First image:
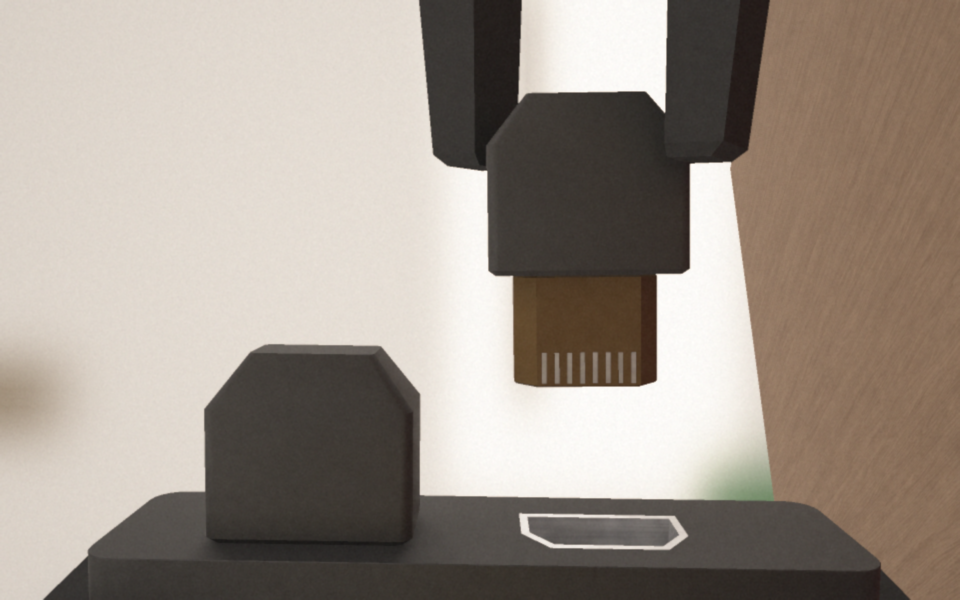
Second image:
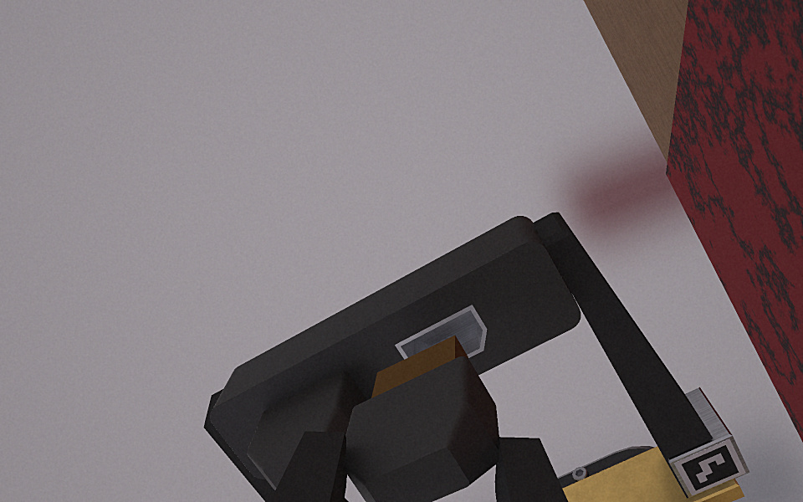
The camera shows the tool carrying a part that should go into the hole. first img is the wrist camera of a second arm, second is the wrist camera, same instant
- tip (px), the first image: x=585, y=381
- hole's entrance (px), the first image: x=603, y=531
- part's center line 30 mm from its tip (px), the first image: x=583, y=128
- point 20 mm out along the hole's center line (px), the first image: x=607, y=359
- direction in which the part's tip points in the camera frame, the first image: [0.01, 1.00, 0.05]
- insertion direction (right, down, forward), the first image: [-0.01, 1.00, 0.08]
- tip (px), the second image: x=426, y=371
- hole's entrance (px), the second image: x=445, y=344
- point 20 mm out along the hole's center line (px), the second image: x=447, y=393
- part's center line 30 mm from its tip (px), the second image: x=418, y=469
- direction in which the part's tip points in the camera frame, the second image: [0.08, -0.32, 0.95]
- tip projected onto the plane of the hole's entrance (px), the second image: x=427, y=332
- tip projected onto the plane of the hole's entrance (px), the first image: x=581, y=517
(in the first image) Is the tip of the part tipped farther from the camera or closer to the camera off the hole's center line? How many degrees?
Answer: closer, 2°
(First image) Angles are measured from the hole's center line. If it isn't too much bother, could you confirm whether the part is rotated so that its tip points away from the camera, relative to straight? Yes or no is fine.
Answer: No
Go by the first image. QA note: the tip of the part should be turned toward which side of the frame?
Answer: Left
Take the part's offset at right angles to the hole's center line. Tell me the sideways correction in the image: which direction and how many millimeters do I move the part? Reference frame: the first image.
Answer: Right, 3 mm
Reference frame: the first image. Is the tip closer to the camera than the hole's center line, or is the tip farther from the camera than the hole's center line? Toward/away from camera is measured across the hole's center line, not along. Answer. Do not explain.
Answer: farther
